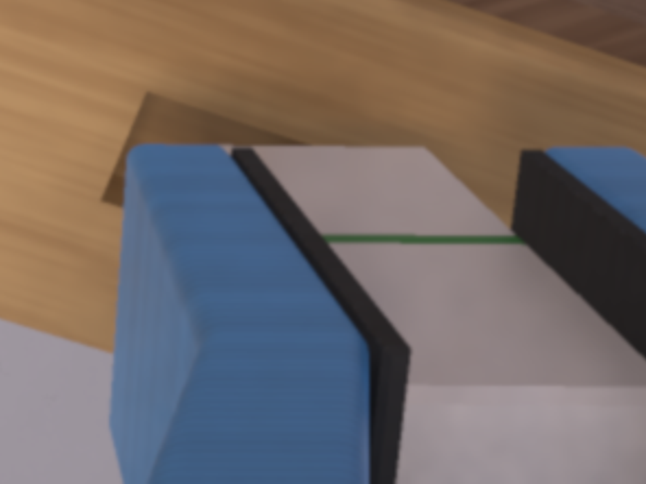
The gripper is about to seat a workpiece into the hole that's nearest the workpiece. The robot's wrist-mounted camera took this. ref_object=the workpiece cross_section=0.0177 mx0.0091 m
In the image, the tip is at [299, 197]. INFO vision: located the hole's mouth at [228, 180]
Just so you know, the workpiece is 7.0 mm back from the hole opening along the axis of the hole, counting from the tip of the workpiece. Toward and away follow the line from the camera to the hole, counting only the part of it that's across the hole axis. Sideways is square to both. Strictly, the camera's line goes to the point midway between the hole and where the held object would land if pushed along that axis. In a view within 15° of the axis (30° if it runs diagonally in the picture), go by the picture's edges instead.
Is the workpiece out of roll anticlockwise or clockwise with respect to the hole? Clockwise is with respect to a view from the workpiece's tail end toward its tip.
anticlockwise
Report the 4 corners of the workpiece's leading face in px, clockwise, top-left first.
[198, 149], [410, 151], [399, 243], [190, 241]
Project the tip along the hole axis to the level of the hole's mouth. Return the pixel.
[268, 157]
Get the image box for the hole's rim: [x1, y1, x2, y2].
[100, 91, 357, 267]
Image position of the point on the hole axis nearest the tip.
[257, 221]
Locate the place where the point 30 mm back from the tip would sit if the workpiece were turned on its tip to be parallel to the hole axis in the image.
[497, 443]
